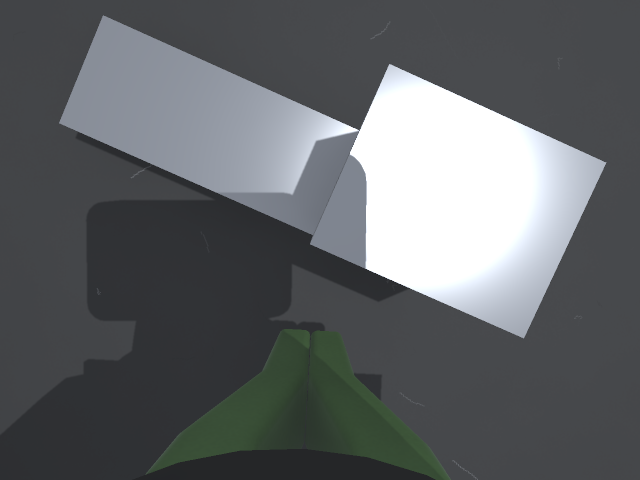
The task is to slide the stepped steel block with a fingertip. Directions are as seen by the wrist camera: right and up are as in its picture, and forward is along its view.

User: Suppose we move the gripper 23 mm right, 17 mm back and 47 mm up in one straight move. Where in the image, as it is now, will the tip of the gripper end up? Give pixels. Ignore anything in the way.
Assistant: (388, 210)

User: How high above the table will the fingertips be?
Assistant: 33 mm

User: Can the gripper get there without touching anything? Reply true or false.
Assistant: false
